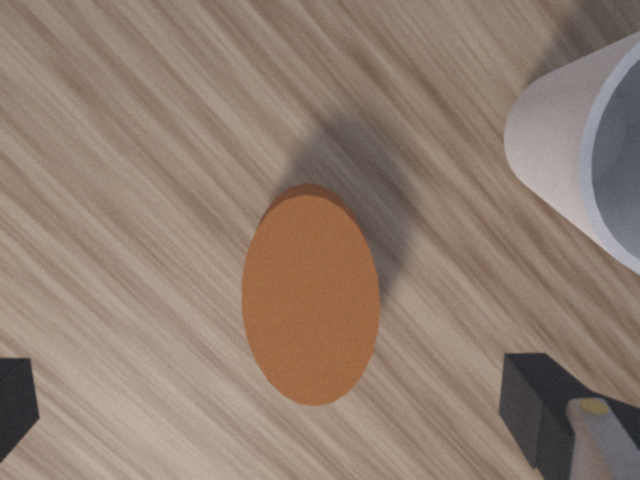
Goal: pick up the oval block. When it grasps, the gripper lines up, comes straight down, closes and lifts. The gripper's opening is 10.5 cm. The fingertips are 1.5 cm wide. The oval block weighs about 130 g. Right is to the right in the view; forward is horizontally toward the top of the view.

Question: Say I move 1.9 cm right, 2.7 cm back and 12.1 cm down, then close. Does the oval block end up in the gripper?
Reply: Yes

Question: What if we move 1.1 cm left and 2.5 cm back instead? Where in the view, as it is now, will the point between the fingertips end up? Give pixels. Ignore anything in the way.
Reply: [225, 479]

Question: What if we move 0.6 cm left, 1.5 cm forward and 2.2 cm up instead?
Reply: [221, 377]

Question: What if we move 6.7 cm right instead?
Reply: [566, 383]

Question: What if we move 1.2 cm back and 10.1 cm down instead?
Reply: [289, 284]

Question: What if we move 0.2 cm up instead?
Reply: [268, 391]

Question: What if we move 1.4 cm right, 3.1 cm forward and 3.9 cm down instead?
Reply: [326, 216]

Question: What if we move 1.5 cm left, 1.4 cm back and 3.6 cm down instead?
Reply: [232, 365]
